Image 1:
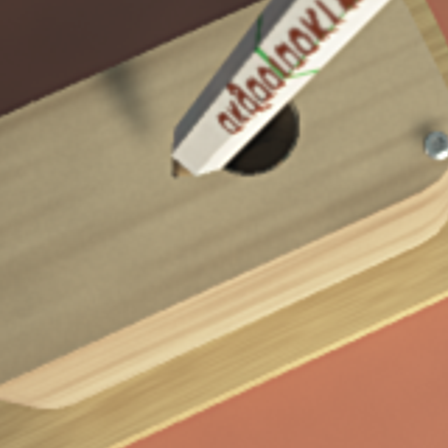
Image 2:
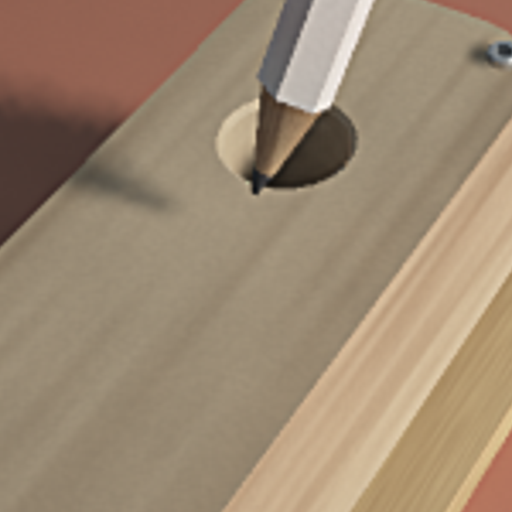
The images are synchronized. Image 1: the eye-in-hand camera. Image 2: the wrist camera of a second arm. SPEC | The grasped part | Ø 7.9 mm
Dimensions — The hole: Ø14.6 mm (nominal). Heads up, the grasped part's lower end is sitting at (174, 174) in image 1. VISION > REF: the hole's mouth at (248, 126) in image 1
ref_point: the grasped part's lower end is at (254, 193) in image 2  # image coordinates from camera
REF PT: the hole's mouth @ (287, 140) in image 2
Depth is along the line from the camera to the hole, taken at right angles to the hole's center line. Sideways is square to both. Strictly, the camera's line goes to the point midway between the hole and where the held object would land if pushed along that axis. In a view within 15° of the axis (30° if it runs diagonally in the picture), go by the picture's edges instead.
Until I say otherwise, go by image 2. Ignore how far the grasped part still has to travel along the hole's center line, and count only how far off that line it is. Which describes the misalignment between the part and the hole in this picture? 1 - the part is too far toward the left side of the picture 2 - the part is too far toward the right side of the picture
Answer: 1

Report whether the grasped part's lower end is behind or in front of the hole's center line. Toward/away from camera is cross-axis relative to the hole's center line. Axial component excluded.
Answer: in front

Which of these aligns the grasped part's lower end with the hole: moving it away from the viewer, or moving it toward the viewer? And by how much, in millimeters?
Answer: away, 13.1 mm

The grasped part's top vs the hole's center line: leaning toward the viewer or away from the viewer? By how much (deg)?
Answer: away, 14°

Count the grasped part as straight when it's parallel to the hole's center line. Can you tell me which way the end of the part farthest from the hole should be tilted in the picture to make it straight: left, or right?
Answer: Left

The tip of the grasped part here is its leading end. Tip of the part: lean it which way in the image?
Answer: Right
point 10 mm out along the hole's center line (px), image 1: (235, 97)
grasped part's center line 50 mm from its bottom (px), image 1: (304, 25)
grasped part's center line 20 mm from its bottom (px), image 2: (321, 21)
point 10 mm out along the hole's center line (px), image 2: (277, 68)
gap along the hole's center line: 4.7 mm
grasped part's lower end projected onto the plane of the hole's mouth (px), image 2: (259, 225)
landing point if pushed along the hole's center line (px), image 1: (183, 185)
